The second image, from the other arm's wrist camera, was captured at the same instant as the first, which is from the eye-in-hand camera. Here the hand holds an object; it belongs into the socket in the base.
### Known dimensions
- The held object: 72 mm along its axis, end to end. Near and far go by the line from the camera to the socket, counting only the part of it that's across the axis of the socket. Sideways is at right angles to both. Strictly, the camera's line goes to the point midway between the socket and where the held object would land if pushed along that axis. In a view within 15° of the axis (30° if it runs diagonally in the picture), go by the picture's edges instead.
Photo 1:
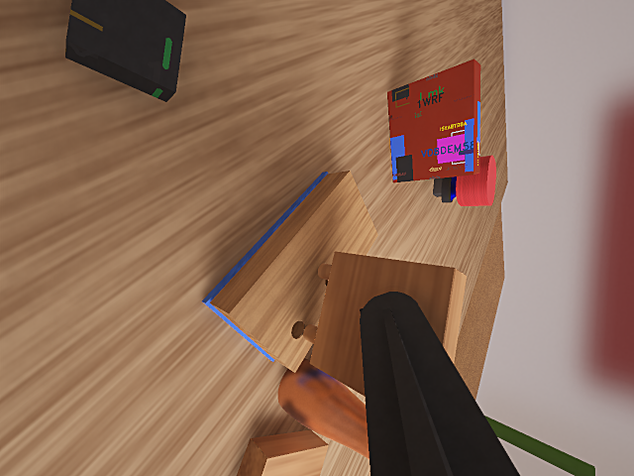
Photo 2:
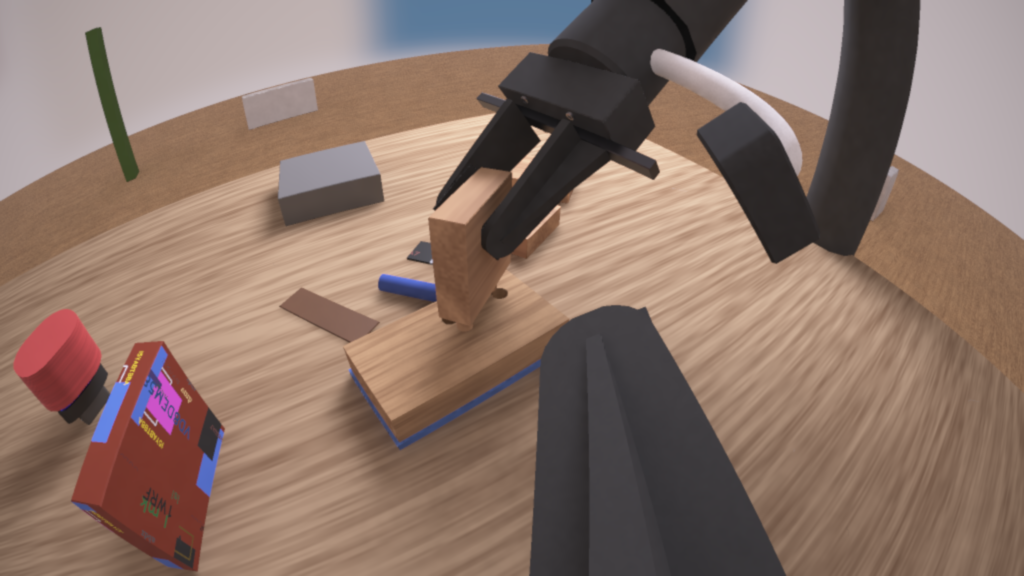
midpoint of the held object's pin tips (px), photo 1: (315, 300)
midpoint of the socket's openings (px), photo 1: (315, 303)
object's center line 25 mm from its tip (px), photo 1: (350, 312)
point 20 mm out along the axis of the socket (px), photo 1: (342, 312)
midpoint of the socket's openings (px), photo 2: (475, 305)
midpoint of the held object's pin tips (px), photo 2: (477, 306)
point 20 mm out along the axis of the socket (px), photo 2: (474, 278)
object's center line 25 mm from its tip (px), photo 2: (476, 271)
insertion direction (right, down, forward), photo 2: [-0.02, 0.77, 0.64]
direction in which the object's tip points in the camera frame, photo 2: [-0.02, 0.78, 0.63]
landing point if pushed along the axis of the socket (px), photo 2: (477, 308)
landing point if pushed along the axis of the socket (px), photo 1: (313, 300)

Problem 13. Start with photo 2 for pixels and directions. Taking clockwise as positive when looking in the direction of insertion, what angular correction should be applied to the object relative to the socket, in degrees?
31°

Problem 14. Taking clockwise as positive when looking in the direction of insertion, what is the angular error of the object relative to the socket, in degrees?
-31°

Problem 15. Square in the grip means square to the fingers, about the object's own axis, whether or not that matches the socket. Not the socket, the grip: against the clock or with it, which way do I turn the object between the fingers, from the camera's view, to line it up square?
with

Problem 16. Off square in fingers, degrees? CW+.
-31°

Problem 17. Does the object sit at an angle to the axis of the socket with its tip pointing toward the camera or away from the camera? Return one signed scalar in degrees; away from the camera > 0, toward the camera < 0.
-1

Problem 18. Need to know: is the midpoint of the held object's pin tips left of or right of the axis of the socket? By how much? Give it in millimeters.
right, 1.4 mm

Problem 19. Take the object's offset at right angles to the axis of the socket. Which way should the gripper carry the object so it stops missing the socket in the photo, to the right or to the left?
It should carry it to the left.

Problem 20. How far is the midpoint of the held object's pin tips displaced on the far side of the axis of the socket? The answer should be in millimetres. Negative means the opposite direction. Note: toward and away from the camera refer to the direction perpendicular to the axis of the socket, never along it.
-2.6
